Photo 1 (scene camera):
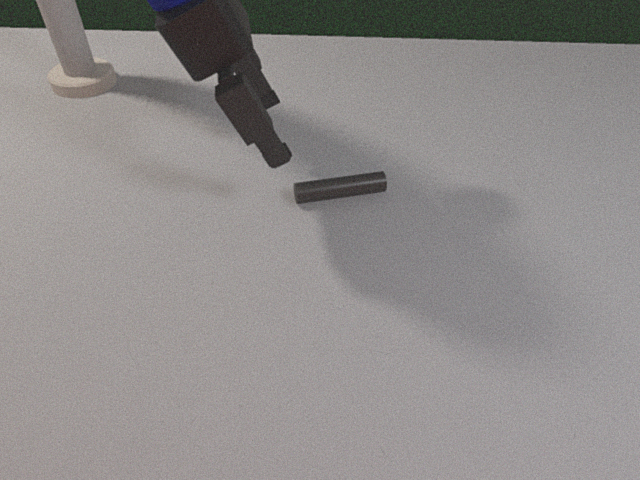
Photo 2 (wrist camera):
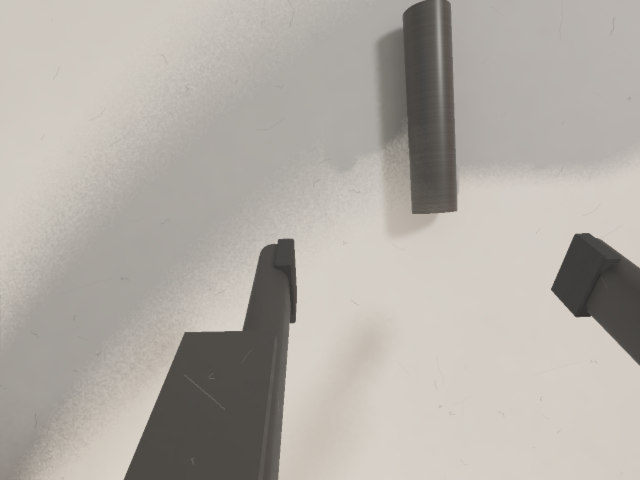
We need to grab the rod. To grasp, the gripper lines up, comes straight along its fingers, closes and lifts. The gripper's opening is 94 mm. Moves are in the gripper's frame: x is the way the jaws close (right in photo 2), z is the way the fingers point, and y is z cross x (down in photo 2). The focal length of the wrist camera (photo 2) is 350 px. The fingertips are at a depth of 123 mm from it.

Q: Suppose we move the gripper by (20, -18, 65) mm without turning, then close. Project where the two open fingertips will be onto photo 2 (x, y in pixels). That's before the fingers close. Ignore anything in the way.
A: (340, 158) and (533, 155)

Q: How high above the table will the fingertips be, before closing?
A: 24 mm

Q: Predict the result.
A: It slips out of the fingers as they lift.

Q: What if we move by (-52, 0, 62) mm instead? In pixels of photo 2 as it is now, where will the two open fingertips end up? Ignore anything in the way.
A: (197, 196) and (384, 193)

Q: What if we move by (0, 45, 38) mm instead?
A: (302, 295) and (485, 291)

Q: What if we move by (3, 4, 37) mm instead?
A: (306, 227) and (515, 223)
